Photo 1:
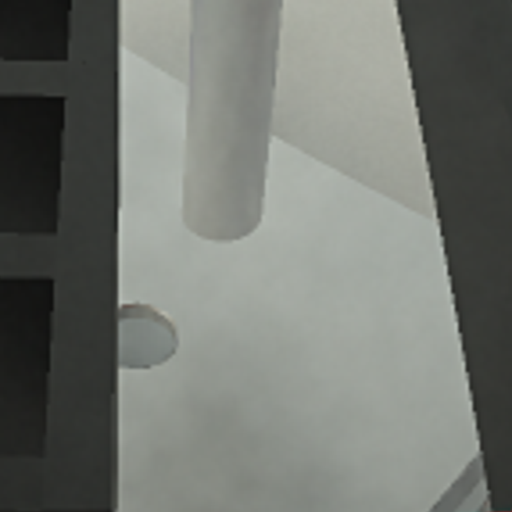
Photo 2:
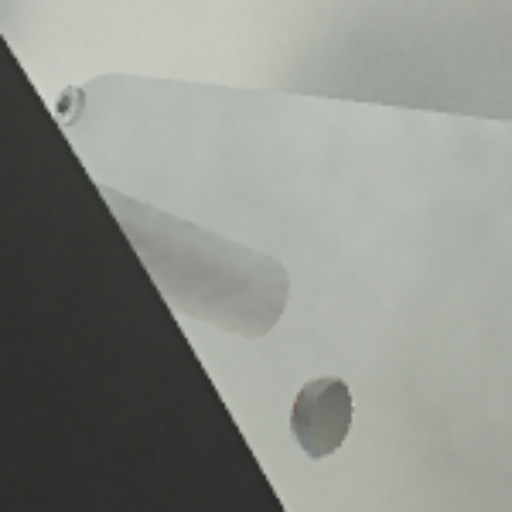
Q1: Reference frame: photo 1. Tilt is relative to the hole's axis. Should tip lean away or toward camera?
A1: away

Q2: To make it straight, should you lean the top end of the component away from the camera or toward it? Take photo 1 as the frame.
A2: toward

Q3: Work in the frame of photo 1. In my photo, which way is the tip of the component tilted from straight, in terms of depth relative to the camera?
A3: Toward the camera

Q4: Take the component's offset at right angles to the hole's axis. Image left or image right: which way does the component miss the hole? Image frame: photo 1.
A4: Image right

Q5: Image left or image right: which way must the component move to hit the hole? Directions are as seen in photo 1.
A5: Image left

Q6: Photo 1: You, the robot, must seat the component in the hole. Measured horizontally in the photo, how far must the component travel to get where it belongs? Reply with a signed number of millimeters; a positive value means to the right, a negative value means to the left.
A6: -7.8 mm

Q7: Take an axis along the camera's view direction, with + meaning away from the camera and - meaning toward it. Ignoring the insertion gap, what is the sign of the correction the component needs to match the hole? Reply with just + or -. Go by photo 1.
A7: -

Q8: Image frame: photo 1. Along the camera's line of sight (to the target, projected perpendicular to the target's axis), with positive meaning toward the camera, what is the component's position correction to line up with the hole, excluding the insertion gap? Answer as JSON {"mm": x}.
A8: {"mm": 5.8}

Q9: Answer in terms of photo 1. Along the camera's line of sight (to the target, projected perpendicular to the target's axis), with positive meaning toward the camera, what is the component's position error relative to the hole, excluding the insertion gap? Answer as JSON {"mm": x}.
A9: {"mm": -5.8}
